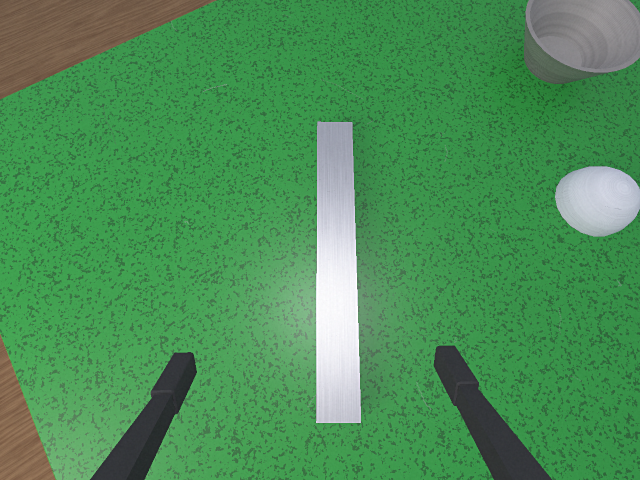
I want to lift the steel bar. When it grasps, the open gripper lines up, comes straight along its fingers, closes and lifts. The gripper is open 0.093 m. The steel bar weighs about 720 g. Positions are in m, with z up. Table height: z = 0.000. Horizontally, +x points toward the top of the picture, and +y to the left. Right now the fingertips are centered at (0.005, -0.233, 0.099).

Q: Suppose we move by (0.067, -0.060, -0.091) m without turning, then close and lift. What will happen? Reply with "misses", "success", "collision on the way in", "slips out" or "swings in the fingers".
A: collision on the way in

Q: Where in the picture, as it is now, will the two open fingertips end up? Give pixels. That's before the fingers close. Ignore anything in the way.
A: (335, 248) and (462, 246)

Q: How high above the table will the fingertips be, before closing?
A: 0.009 m

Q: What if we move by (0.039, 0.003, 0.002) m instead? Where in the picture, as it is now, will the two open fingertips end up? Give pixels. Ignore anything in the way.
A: (195, 262) and (418, 258)

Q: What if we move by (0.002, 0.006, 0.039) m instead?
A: (121, 370) and (463, 360)
